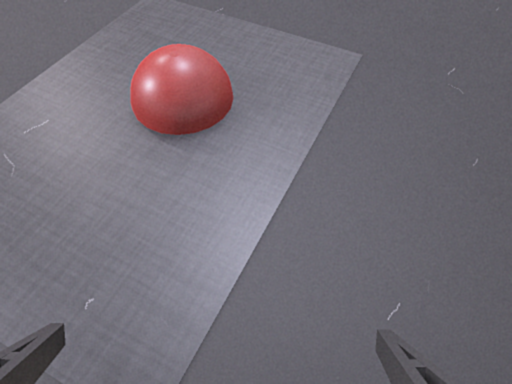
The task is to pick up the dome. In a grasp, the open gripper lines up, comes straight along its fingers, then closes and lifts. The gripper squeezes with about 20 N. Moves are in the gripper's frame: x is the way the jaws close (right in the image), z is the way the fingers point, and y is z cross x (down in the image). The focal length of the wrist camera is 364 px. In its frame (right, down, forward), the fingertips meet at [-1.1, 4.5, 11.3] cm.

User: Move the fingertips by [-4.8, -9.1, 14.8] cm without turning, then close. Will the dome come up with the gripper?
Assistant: Yes

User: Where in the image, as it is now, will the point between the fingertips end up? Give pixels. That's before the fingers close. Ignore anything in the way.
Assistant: [171, 86]
